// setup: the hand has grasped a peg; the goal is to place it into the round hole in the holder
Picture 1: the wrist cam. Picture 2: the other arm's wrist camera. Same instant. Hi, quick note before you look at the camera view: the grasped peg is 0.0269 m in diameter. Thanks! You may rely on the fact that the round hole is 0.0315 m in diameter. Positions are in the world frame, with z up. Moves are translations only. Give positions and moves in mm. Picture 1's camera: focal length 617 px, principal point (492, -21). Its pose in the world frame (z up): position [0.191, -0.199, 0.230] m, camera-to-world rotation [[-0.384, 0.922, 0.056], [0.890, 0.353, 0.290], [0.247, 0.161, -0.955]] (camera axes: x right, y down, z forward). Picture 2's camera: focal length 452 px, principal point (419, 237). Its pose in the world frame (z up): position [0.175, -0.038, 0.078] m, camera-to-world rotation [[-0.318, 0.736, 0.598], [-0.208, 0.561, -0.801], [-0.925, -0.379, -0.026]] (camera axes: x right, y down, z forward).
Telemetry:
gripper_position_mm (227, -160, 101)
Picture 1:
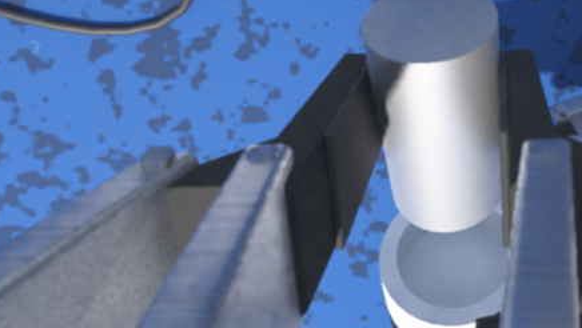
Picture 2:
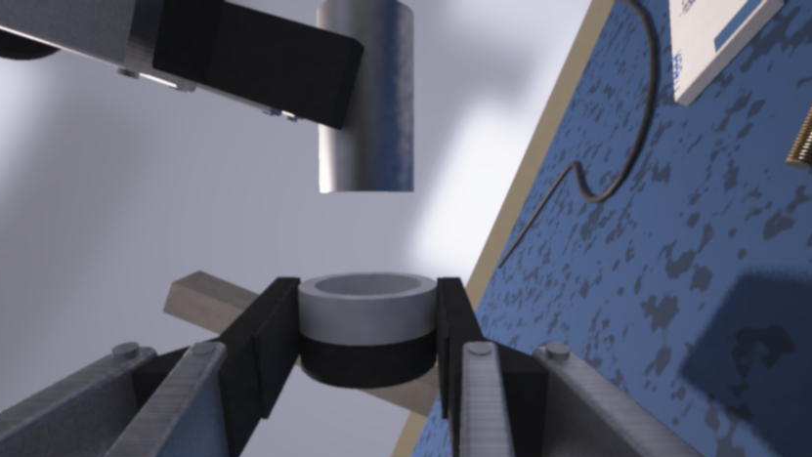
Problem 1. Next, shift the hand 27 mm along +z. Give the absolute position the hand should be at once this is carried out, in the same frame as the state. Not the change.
(227, -160, 128)
